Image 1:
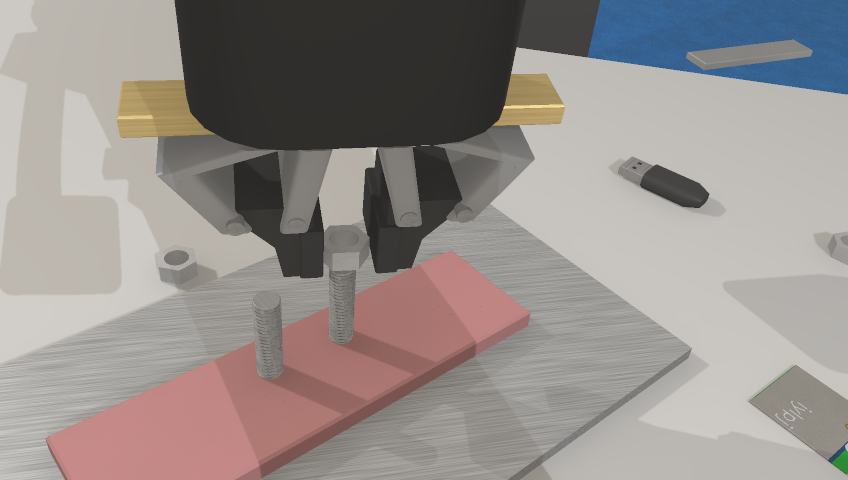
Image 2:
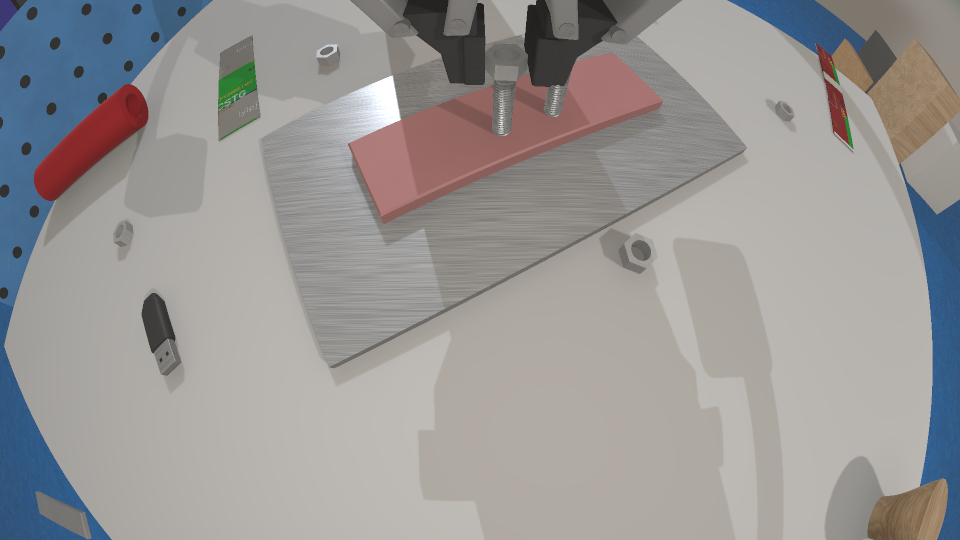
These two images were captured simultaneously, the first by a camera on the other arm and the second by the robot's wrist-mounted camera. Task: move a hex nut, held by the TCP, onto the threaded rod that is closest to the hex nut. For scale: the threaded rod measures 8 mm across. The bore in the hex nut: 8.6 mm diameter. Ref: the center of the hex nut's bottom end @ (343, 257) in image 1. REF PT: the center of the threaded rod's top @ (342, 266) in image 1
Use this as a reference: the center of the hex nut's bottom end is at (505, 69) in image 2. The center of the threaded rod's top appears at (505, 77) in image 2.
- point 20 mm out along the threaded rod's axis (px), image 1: (344, 210)
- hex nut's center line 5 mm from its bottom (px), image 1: (343, 243)
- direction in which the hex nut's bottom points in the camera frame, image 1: [-0.08, 0.79, 0.61]
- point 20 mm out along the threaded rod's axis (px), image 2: (508, 30)
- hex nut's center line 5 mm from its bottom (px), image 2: (506, 58)
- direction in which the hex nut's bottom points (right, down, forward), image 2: [-0.01, 0.34, 0.94]
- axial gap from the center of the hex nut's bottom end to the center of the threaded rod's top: 3.4 mm
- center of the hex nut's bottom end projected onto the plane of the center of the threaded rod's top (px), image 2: (504, 77)
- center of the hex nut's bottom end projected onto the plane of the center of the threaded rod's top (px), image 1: (343, 266)
